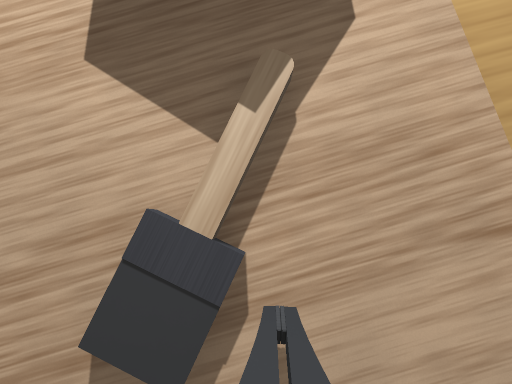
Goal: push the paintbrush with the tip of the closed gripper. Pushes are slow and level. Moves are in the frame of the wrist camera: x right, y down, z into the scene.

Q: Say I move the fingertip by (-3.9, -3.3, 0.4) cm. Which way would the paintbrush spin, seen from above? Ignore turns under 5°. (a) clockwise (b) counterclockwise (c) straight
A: c

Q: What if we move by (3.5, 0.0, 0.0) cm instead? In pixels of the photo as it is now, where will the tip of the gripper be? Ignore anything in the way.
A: (352, 311)

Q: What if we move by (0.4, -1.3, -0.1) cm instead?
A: (287, 285)

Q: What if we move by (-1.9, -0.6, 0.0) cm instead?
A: (238, 298)

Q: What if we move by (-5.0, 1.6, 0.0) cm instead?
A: (175, 344)
